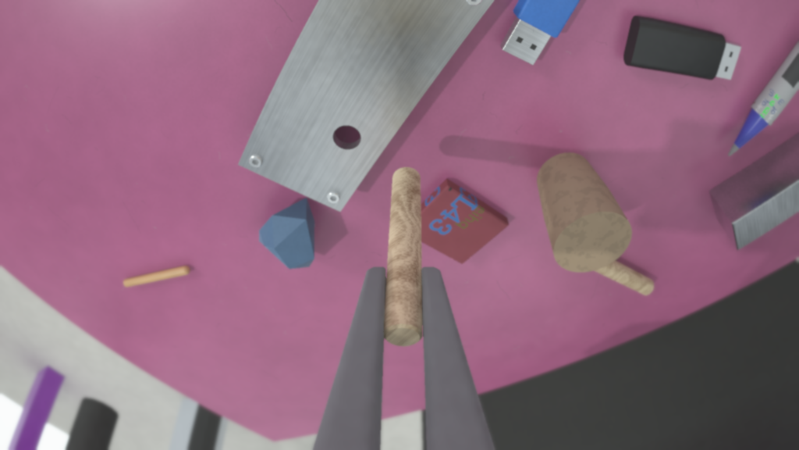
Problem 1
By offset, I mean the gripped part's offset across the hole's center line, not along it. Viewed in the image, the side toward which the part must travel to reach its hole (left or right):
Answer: Left

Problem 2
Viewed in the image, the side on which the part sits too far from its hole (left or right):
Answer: Right

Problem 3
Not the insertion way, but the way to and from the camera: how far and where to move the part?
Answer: 7.7 mm closer to the camera

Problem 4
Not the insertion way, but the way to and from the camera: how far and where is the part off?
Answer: 7.7 mm too far from the camera

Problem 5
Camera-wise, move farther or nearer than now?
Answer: Nearer
